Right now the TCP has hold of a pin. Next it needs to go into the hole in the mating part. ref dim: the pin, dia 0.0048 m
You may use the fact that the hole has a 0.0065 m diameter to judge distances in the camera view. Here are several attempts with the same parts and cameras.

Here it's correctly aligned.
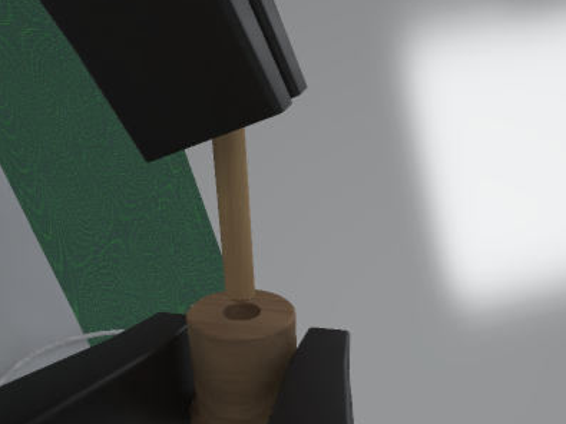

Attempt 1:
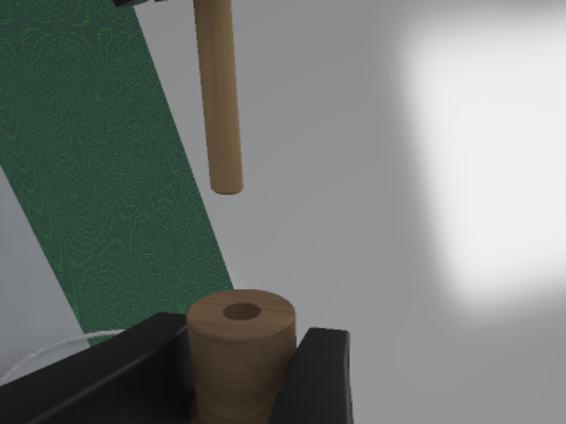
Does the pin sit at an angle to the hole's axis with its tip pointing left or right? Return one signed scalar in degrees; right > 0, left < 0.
0
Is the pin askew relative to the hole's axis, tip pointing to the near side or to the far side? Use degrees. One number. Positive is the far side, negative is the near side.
0
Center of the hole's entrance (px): (241, 311)
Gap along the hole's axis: 21.8 mm

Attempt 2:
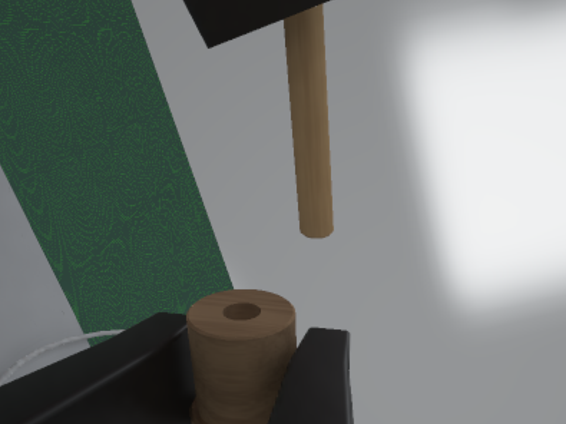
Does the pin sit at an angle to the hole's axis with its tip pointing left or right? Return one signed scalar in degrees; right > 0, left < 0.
3
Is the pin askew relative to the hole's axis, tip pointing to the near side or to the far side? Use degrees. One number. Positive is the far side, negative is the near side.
1
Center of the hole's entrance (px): (241, 311)
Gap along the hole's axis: 19.6 mm

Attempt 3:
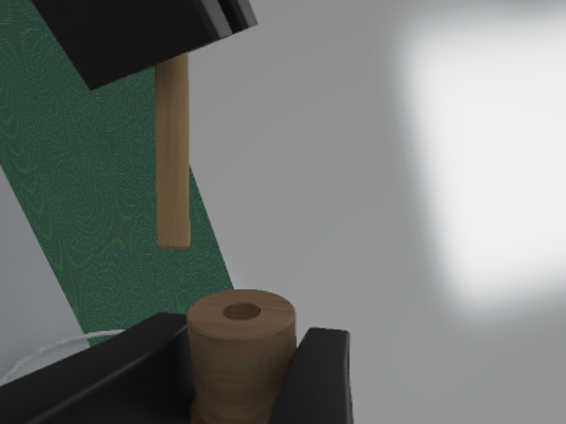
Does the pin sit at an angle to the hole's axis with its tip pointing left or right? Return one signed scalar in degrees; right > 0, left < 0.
-6
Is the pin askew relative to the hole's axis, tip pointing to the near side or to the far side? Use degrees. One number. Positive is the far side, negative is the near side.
-17
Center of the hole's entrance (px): (241, 311)
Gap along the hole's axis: 11.5 mm

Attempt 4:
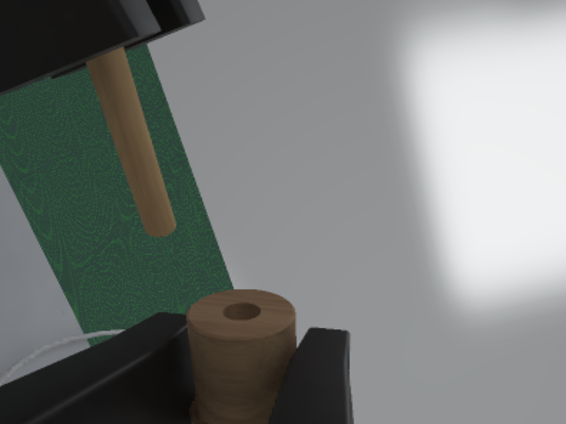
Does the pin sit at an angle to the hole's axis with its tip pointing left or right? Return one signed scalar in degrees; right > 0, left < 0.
6
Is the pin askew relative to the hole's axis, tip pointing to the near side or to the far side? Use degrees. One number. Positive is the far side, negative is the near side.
19
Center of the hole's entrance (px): (241, 311)
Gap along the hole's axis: 14.0 mm

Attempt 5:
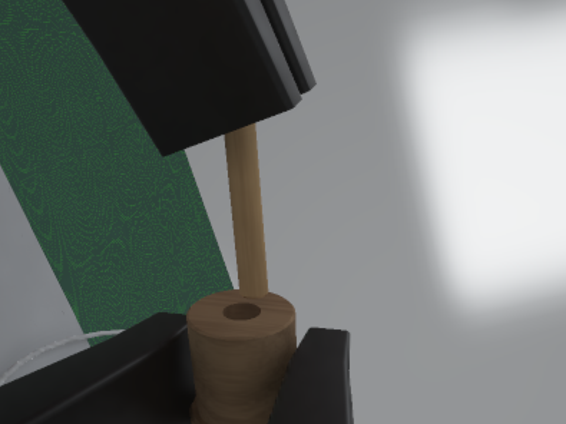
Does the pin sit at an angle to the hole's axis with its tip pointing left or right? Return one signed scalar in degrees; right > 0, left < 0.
1
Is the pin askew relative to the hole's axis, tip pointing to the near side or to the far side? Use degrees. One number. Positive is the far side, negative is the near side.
-6
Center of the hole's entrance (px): (241, 311)
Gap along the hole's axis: 2.9 mm

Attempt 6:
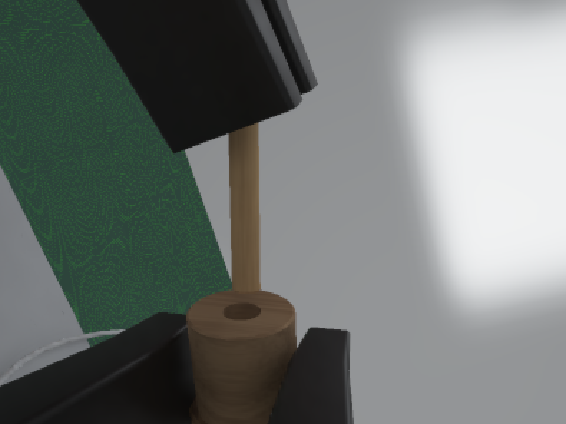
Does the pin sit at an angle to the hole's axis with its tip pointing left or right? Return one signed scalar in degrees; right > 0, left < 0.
-3
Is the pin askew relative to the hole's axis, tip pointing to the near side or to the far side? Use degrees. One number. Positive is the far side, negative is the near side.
-16
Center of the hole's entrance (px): (241, 311)
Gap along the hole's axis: 2.3 mm

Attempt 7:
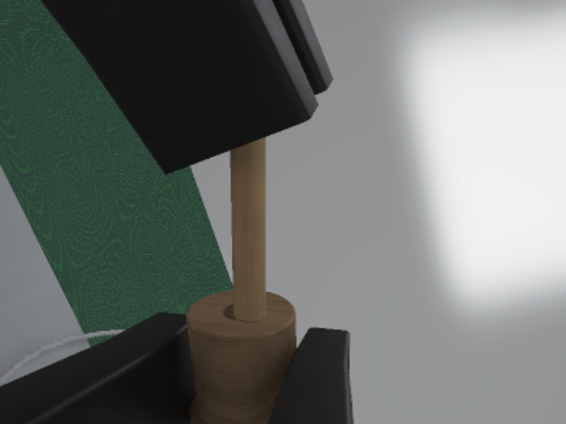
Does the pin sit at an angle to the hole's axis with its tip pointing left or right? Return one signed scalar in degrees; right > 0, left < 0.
-3
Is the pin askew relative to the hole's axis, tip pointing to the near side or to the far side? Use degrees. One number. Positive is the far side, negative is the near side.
-6
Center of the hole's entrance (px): (241, 311)
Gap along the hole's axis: 4.6 mm
